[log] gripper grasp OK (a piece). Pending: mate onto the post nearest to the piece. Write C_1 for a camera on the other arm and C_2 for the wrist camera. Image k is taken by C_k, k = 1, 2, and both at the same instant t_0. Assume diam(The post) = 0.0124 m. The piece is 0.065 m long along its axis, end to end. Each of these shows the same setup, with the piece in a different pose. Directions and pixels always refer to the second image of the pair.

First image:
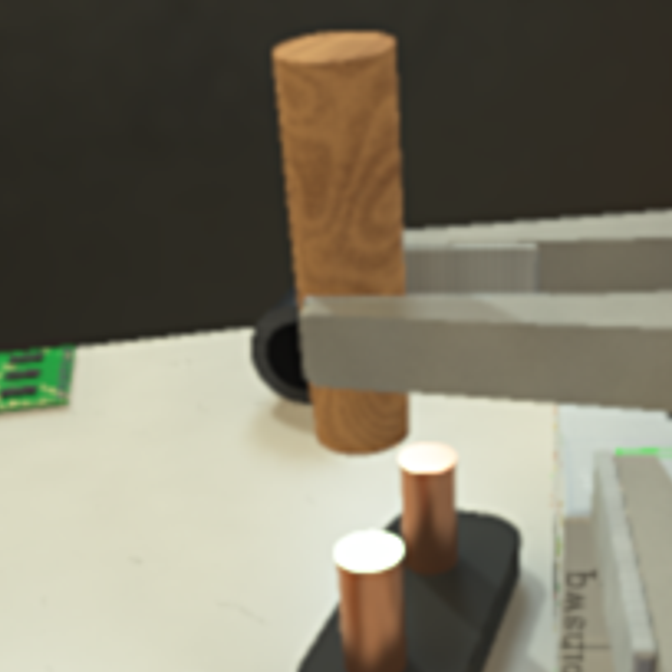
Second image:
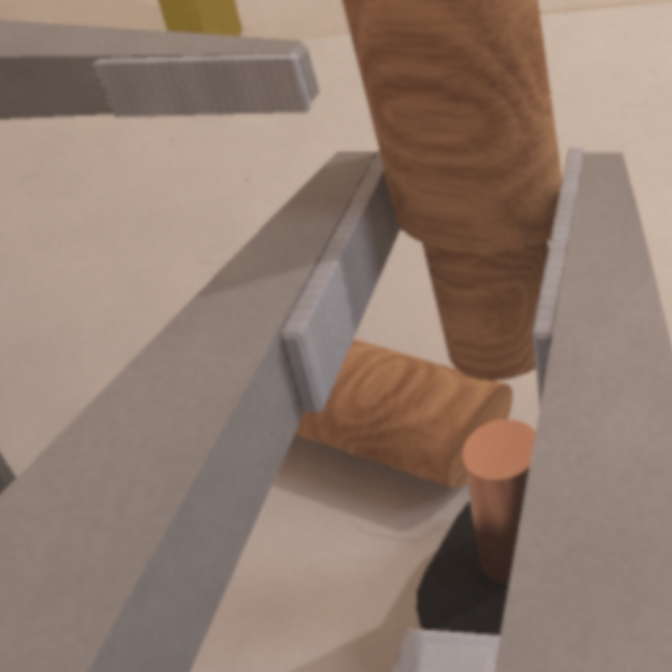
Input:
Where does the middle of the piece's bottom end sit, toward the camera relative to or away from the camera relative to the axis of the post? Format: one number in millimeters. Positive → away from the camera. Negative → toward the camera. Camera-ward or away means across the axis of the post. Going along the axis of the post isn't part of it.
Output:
-1
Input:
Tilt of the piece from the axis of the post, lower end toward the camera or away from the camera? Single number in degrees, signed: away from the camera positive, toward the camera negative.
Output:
-0.9
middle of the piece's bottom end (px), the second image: (505, 341)

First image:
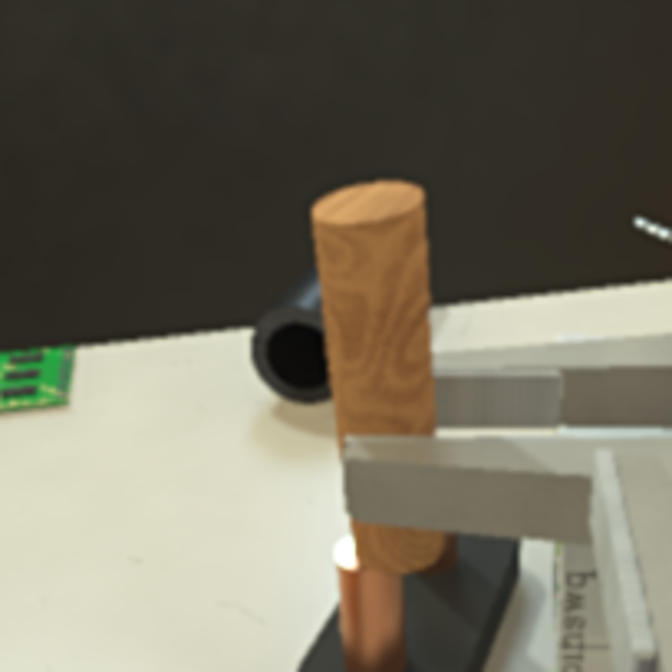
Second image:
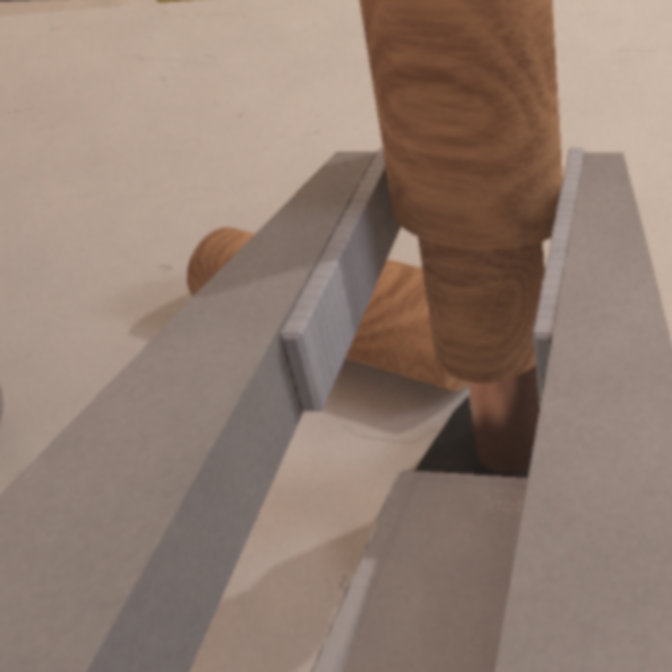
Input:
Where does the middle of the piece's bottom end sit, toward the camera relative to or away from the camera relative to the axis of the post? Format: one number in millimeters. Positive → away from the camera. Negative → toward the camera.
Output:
-5
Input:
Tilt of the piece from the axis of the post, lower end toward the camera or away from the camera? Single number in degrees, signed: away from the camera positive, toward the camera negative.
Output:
-1.7
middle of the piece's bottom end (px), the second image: (493, 344)

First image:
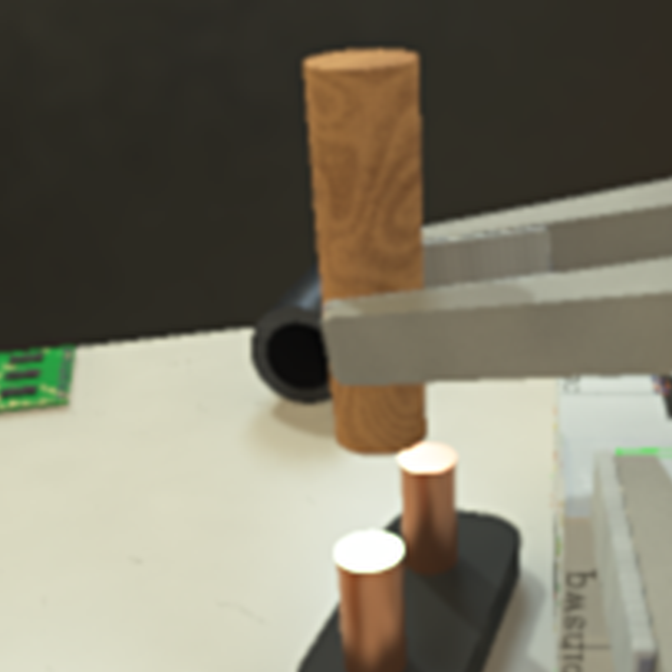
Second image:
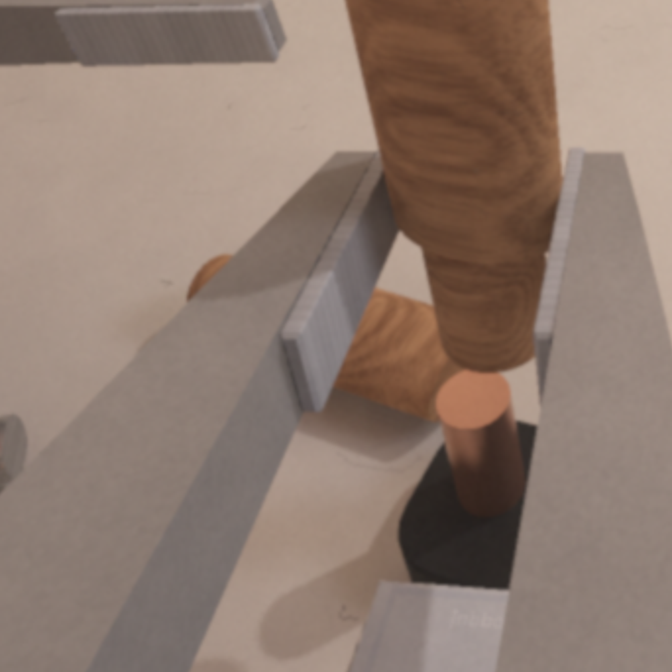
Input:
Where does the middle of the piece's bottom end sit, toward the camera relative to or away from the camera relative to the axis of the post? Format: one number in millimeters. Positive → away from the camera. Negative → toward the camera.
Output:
-5
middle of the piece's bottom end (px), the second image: (497, 330)

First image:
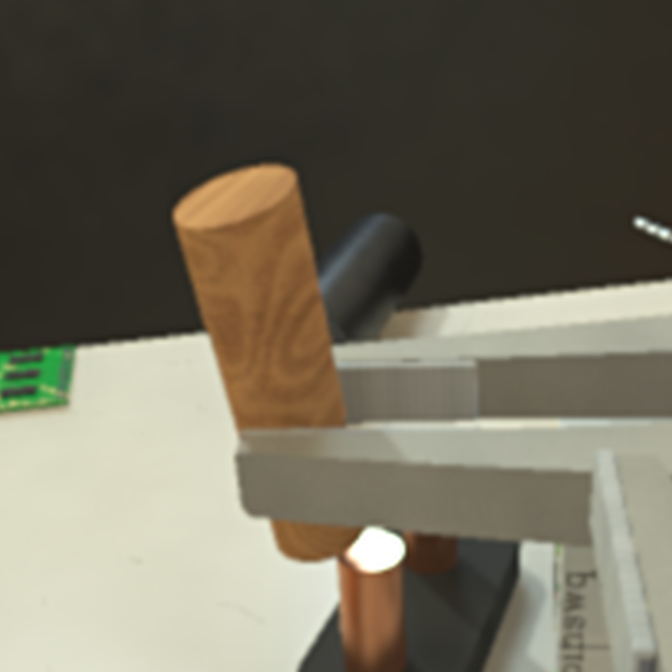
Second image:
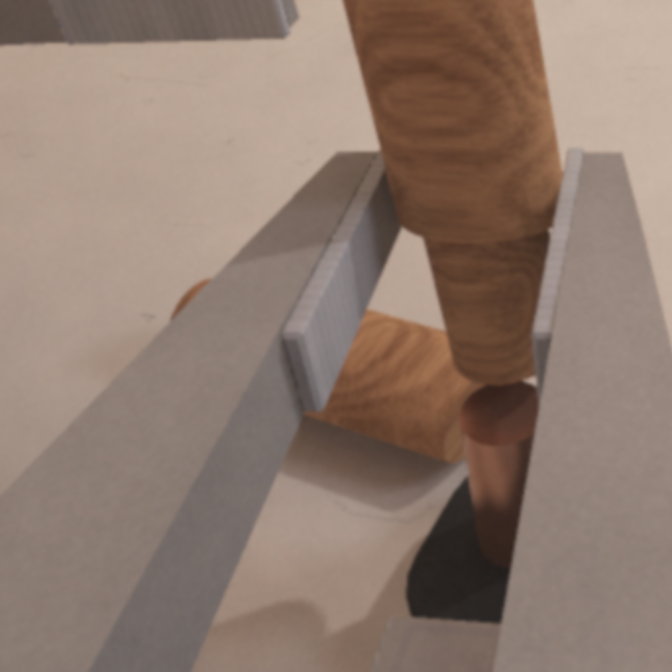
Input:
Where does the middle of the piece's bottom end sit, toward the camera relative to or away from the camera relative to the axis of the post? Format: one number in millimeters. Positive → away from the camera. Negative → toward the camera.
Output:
8
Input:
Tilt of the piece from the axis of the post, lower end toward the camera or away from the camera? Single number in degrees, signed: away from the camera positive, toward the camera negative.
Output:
-7.5
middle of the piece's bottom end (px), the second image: (511, 348)

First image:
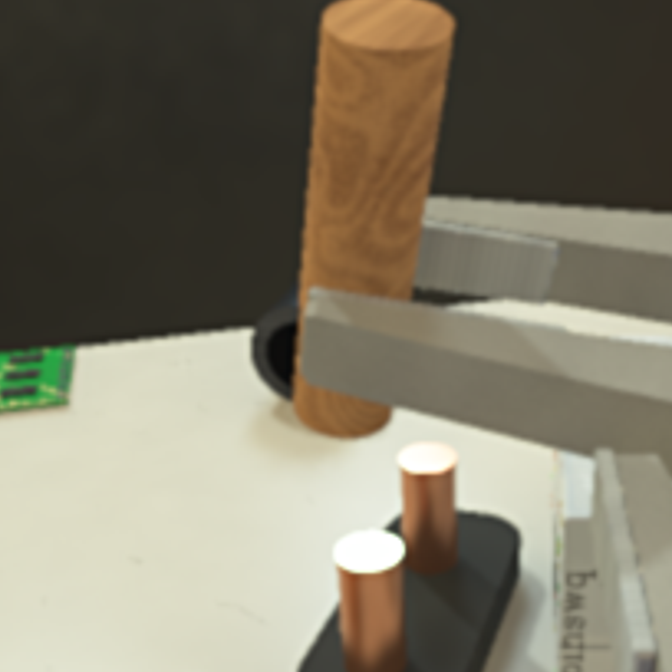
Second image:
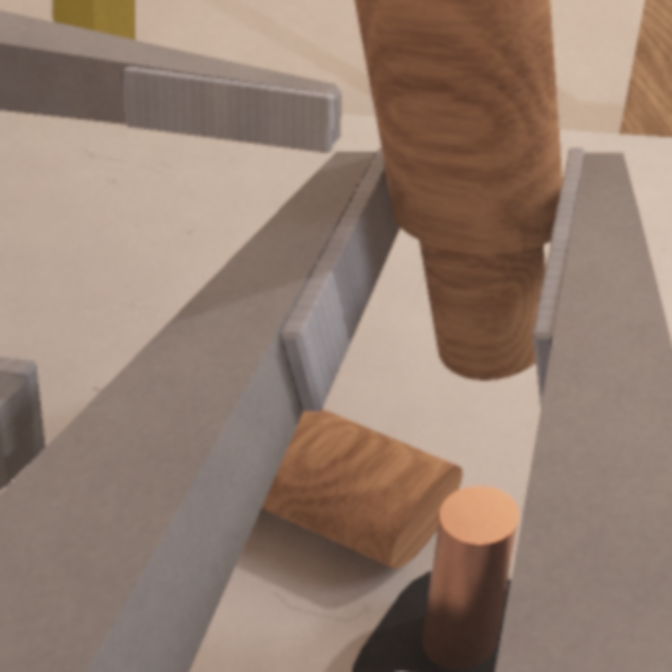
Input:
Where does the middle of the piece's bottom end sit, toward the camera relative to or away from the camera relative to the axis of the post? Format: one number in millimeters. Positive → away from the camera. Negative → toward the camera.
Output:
3
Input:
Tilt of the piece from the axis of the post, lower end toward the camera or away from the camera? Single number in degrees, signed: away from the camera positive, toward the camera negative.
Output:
9.5
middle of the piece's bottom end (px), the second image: (495, 341)

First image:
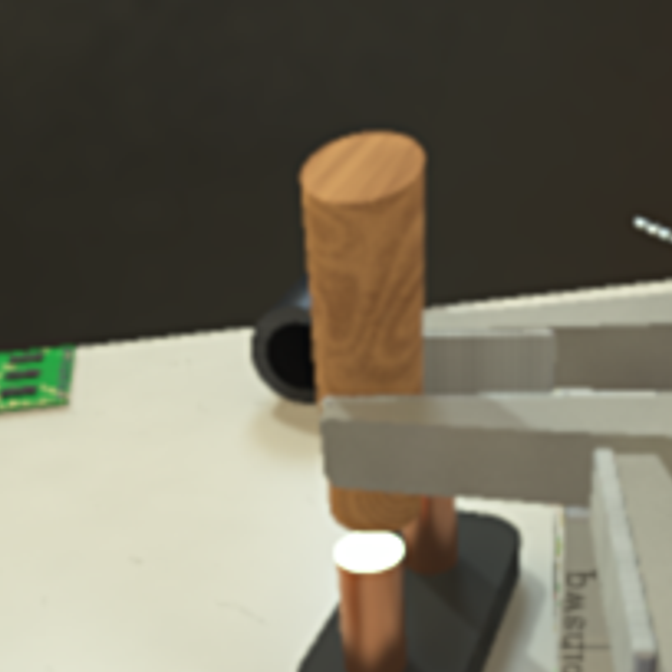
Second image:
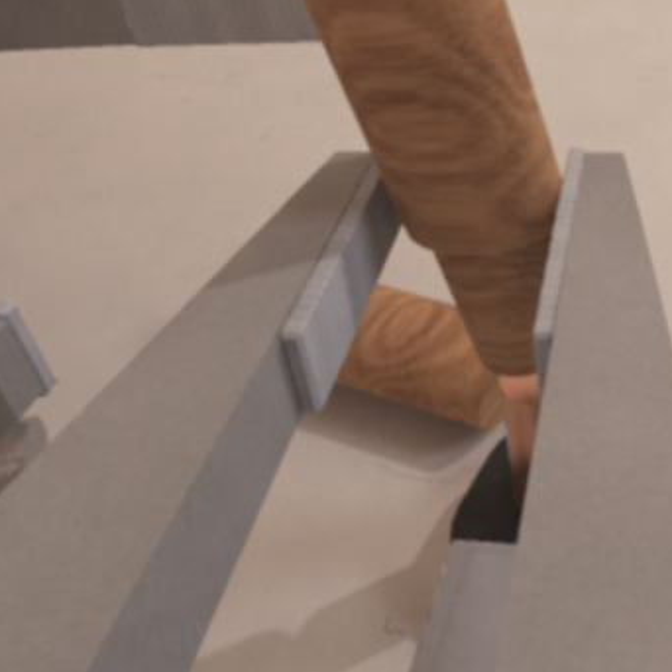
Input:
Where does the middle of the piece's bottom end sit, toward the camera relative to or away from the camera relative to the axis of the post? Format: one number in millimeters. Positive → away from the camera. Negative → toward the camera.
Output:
-2
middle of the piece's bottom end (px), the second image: (532, 335)
